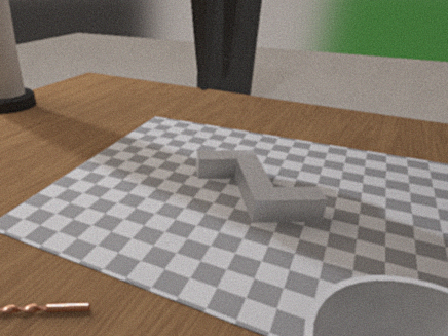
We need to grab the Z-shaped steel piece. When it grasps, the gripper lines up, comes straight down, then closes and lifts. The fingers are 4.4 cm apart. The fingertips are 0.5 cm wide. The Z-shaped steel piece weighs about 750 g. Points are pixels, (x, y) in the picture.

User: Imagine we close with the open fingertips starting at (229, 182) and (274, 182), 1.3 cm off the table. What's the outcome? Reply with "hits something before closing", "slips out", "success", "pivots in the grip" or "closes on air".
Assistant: success
